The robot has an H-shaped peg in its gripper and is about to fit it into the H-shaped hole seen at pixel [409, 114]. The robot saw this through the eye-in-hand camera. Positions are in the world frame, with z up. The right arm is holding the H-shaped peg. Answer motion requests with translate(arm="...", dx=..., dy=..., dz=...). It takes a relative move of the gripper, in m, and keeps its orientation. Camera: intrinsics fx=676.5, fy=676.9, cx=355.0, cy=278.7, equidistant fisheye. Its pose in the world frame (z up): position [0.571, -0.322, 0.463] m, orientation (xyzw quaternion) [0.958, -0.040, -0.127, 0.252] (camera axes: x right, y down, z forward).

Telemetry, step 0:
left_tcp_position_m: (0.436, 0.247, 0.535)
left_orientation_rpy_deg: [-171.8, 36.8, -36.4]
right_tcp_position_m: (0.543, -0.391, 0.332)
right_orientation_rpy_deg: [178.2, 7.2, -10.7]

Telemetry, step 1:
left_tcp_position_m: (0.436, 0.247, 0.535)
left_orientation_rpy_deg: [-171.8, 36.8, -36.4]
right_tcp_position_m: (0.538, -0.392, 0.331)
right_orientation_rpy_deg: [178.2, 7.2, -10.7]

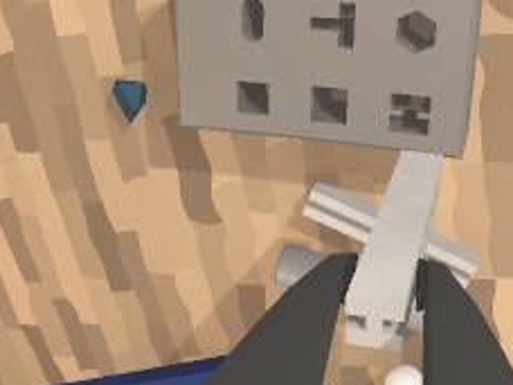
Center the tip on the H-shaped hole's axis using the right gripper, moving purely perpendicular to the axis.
translate(arm="right", dx=-0.008, dy=0.008, dz=0.000)
